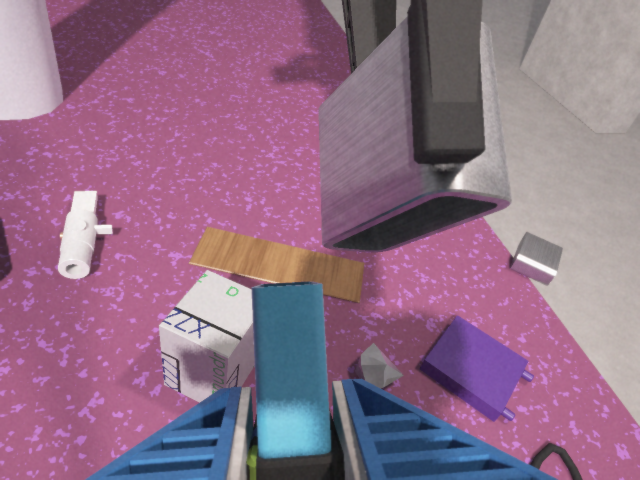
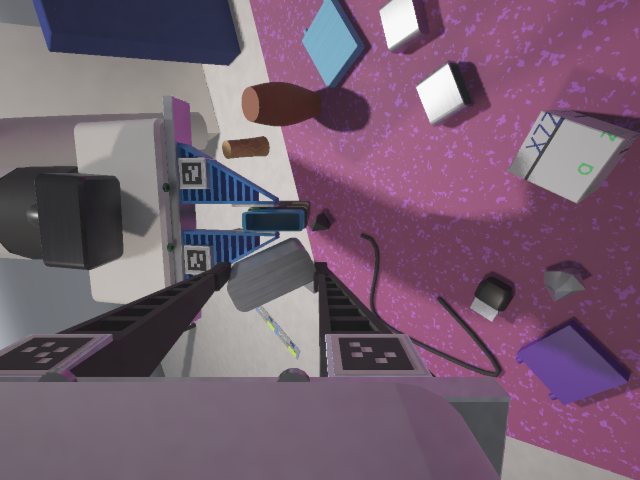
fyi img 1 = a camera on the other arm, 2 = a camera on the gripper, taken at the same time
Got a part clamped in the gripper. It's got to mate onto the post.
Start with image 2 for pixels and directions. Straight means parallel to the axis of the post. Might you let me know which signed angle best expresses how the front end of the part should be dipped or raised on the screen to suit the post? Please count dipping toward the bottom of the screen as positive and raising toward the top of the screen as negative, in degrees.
+2.3°

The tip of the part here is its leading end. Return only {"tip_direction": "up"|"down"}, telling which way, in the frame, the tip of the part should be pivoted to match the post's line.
{"tip_direction": "down"}

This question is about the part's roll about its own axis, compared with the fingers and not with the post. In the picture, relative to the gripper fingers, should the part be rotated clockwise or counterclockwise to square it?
It should be rotated clockwise.

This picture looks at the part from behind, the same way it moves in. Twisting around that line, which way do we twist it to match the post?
Clockwise.

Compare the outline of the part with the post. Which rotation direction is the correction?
Clockwise

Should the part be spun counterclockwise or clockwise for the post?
Clockwise

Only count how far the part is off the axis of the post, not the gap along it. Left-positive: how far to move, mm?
-0.8 mm

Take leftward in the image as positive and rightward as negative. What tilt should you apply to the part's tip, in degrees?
-9.9°

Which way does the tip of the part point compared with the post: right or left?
Left

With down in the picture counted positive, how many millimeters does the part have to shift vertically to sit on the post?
-19.7 mm
